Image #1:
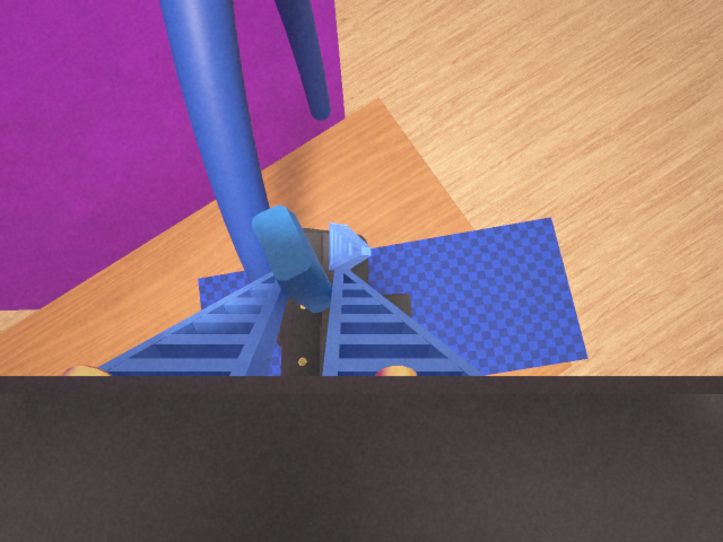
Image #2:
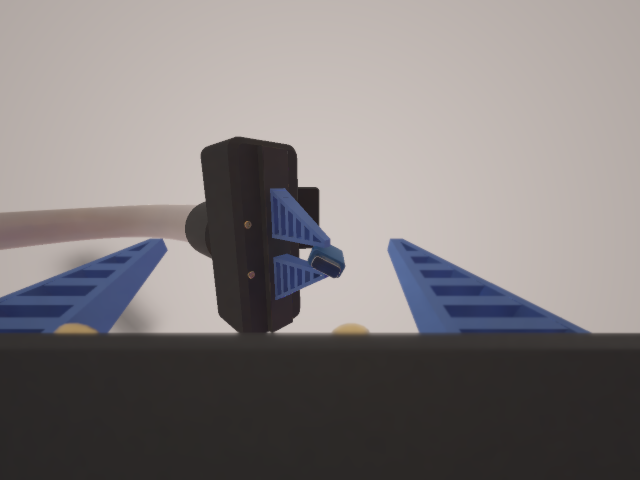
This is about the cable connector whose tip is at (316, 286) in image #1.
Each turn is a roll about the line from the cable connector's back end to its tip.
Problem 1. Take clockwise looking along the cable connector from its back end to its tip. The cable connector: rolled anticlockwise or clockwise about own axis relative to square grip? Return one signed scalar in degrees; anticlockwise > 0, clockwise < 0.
27
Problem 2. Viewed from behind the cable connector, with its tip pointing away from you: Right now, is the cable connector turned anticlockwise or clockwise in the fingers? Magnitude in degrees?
Anticlockwise, 27 deg
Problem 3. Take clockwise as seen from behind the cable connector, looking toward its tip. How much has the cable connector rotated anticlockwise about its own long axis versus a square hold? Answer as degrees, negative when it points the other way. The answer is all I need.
27
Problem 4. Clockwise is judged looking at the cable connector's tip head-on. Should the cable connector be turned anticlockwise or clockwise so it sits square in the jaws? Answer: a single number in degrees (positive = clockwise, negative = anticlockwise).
-27
